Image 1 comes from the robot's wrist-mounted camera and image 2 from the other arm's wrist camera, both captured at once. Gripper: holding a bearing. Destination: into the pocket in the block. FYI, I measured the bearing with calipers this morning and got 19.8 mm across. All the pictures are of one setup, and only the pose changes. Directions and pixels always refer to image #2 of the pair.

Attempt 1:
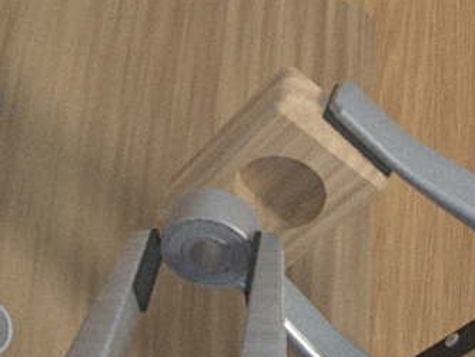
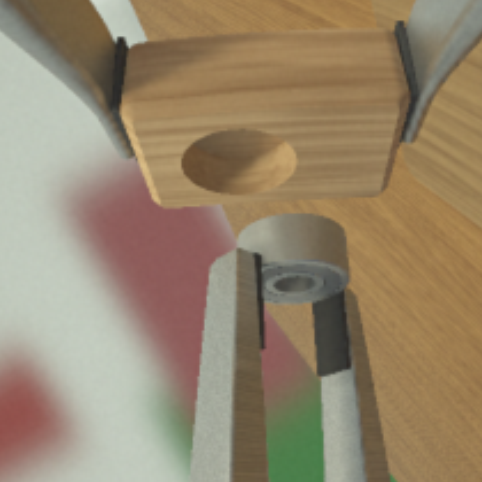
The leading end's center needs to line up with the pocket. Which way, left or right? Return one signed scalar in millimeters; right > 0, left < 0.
-8.7

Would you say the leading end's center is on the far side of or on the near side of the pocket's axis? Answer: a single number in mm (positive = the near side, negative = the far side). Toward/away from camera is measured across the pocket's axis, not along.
-9.0

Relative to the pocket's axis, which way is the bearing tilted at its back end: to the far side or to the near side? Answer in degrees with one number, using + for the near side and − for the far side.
0
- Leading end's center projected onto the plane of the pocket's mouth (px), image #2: [287, 188]
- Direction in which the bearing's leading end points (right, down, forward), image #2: [-0.04, -0.93, 0.37]

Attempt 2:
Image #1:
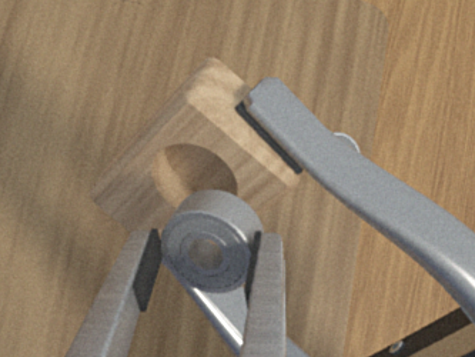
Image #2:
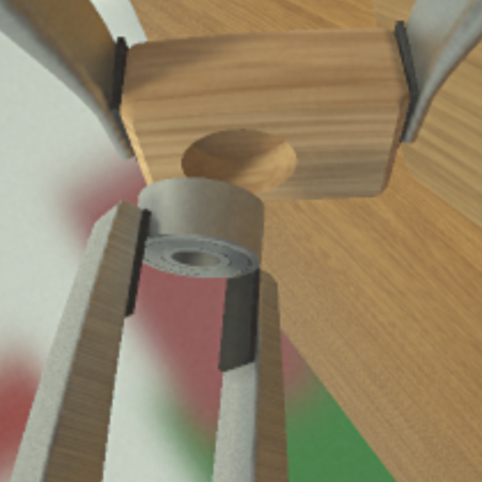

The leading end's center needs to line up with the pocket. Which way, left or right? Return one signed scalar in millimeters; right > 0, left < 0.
6.2

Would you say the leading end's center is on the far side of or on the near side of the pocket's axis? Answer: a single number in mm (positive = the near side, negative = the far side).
7.8

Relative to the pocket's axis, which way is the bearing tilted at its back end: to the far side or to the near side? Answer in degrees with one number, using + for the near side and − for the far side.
-7
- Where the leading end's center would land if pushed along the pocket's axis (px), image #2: [202, 138]
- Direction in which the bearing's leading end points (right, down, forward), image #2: [0.08, -0.96, 0.25]

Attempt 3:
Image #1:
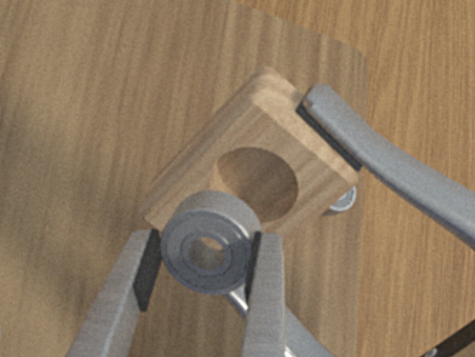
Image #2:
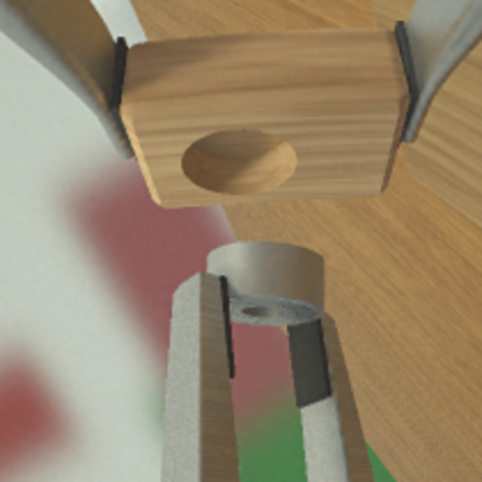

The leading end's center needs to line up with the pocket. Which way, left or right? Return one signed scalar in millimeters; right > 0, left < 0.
-4.1

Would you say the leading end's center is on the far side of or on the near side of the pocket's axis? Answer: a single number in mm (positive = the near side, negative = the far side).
-3.3

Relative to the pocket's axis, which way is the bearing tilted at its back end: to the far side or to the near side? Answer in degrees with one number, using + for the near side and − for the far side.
-7
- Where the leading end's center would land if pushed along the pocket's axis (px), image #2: [262, 173]
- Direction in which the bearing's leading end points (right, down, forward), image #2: [0.05, -0.96, 0.26]

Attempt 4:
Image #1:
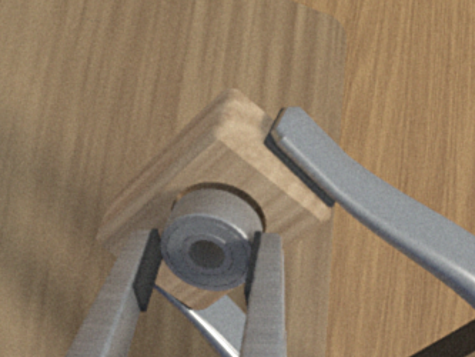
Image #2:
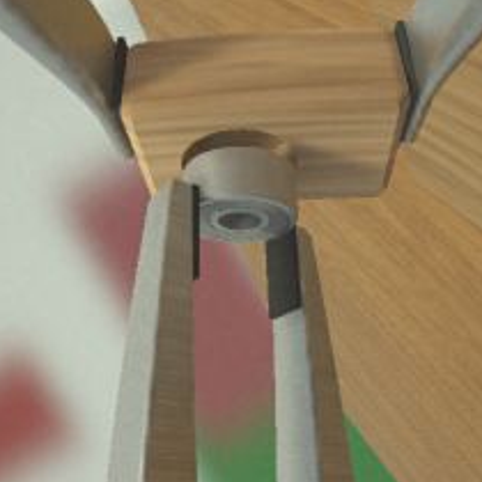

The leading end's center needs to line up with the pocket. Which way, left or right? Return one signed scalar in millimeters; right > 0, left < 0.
-0.1

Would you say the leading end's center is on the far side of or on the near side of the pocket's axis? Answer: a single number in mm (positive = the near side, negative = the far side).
0.1

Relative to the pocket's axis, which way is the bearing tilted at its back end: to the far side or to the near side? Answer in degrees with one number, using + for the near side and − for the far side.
-5
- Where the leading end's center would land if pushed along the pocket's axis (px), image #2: [239, 164]
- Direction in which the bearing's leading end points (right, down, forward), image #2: [-0.01, -0.96, 0.29]

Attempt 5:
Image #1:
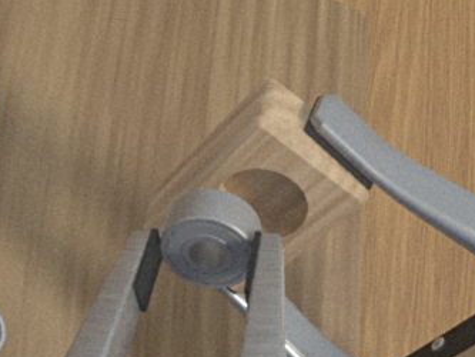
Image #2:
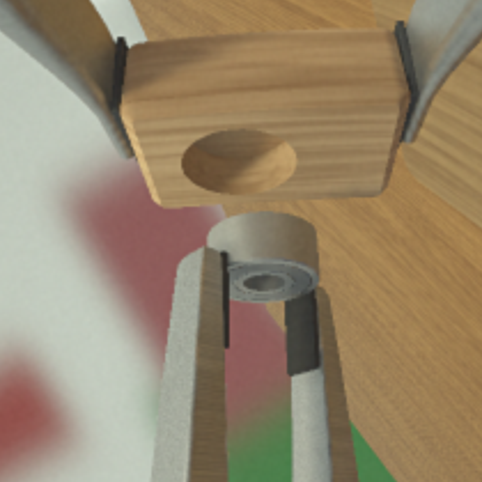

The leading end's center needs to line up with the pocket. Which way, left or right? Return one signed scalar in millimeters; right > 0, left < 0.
-3.7

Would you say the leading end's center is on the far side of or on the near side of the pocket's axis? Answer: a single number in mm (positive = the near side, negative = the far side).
-8.2

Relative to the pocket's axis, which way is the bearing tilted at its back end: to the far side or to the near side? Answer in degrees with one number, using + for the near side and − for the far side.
-1
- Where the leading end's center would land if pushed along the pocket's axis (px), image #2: [260, 188]
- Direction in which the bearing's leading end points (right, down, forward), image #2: [-0.02, -0.93, 0.36]
